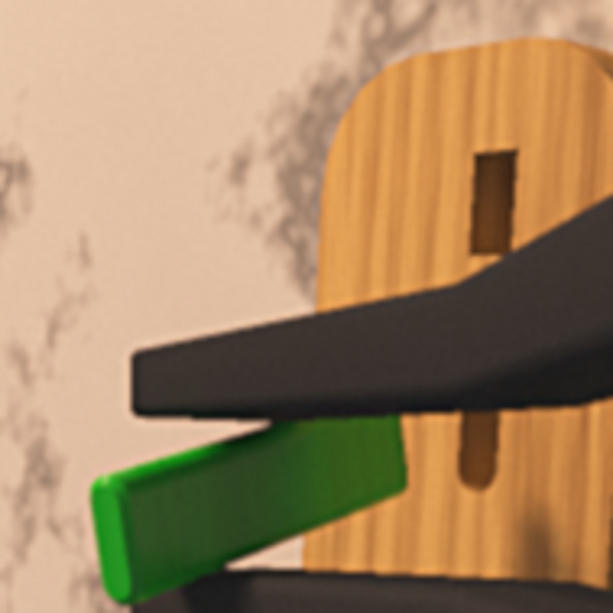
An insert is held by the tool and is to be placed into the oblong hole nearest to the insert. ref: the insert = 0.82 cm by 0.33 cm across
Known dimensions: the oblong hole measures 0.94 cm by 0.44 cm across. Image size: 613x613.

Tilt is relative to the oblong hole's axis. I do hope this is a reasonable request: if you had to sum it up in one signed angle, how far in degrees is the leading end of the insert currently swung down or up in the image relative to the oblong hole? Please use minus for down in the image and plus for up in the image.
+11°
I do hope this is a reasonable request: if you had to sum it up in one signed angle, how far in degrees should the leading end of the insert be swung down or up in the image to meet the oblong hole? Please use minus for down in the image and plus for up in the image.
-11°
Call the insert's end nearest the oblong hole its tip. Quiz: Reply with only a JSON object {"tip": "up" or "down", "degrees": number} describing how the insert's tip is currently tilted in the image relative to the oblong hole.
{"tip": "up", "degrees": 11}
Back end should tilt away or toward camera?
away
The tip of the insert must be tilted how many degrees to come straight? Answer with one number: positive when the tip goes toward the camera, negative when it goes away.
+16°
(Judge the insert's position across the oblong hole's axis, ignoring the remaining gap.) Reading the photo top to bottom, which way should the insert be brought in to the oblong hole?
Toward the top
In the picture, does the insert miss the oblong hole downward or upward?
It misses downward in the picture.
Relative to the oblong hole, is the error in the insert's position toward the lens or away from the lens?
Toward the lens
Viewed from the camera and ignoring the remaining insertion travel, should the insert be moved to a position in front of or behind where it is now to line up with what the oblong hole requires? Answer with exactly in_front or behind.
behind
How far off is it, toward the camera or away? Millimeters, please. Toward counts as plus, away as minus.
+1 mm
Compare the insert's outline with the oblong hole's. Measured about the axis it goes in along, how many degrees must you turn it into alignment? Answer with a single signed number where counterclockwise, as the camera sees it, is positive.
-4 degrees
